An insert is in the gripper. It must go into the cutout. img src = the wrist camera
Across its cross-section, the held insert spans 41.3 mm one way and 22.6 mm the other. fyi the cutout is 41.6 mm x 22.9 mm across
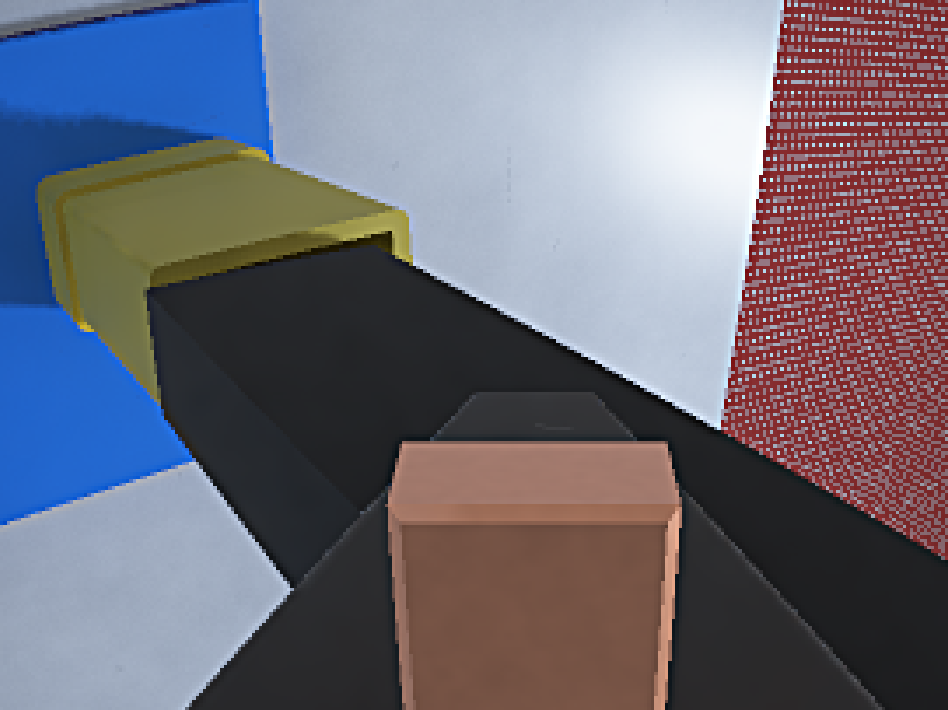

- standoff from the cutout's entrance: 1.0 mm
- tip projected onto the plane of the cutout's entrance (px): (263, 324)
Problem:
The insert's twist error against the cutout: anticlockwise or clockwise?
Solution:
The twist error is clockwise.
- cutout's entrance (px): (293, 317)
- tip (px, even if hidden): (266, 326)
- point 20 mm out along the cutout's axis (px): (341, 348)
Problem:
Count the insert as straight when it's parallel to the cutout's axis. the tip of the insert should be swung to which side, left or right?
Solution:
left
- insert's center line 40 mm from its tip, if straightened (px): (369, 399)
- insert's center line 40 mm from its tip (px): (357, 401)
